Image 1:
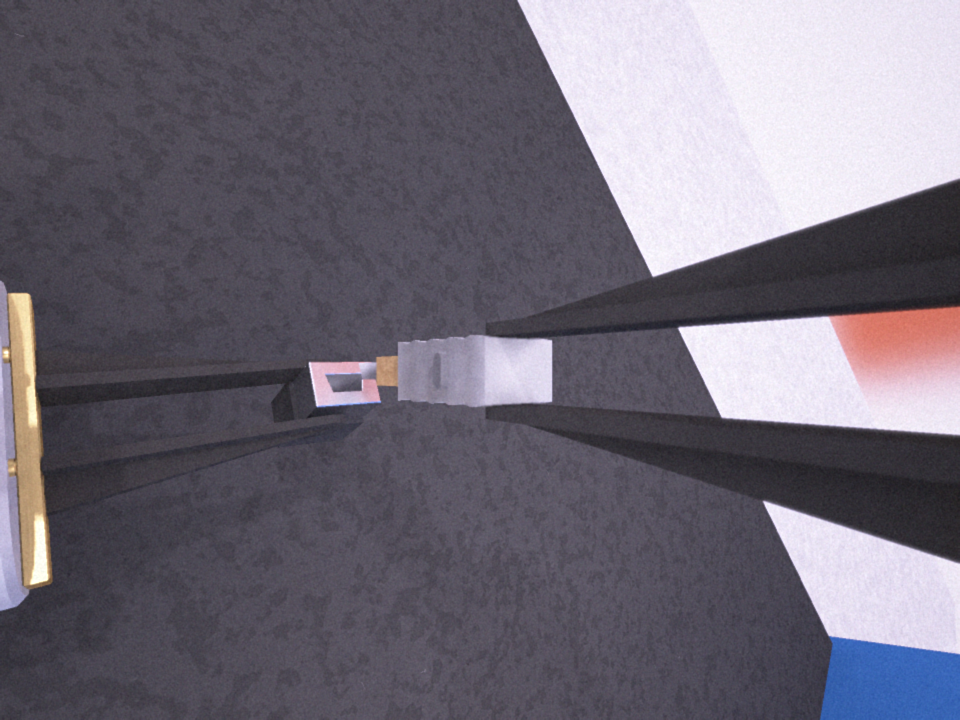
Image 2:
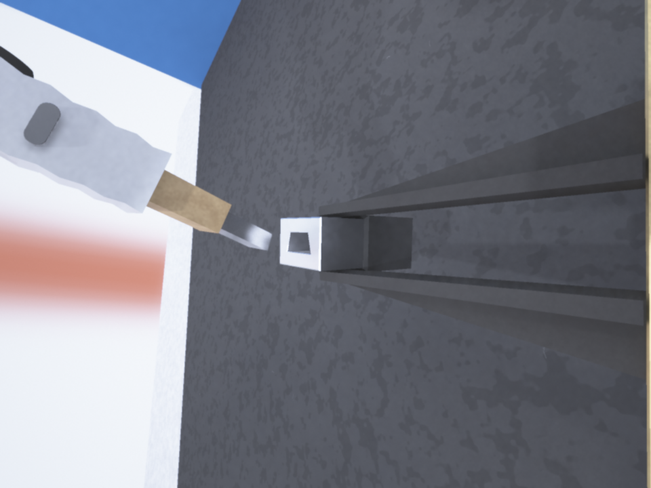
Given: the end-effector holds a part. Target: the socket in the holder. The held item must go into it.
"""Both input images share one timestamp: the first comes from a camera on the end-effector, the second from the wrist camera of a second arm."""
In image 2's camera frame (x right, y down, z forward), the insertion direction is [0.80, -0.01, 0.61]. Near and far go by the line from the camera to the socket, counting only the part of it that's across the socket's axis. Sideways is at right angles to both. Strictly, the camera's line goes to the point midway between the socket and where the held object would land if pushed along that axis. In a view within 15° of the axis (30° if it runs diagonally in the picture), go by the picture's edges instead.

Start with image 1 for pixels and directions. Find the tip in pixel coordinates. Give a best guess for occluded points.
(374, 371)
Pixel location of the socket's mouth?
(346, 382)
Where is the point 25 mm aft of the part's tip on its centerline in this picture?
(405, 371)
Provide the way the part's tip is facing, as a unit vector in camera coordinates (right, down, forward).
[-0.61, 0.01, 0.79]
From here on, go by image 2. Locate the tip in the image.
(261, 241)
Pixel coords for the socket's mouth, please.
(298, 242)
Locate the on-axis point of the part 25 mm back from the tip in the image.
(202, 212)
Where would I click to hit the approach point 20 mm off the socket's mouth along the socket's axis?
(250, 242)
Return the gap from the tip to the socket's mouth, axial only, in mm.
11.7
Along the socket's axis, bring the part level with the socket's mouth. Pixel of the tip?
(287, 241)
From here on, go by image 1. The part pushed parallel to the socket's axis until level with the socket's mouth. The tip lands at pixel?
(363, 382)
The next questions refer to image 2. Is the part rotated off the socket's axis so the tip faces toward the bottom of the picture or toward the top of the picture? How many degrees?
23 degrees down
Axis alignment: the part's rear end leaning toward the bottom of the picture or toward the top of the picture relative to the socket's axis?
up
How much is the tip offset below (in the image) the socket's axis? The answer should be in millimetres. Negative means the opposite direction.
-0.5
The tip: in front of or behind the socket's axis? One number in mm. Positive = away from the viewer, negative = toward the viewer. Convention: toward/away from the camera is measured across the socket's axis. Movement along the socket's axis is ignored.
+7.6
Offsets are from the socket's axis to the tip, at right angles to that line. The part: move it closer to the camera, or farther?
Closer
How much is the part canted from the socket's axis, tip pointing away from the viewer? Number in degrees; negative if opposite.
+3
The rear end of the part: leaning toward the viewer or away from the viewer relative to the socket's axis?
toward
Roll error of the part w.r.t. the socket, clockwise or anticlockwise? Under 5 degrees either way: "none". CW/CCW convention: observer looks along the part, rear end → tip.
none
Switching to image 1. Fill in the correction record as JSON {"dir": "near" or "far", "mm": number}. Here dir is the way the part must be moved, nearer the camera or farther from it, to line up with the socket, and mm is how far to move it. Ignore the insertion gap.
{"dir": "near", "mm": 5.9}
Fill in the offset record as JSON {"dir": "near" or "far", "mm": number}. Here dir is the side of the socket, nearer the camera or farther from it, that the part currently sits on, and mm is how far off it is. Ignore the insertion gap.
{"dir": "far", "mm": 5.9}
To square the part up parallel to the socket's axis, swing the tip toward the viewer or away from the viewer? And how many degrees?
16 degrees toward
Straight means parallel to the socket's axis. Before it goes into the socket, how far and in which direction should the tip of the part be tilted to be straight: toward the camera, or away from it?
16° toward the camera
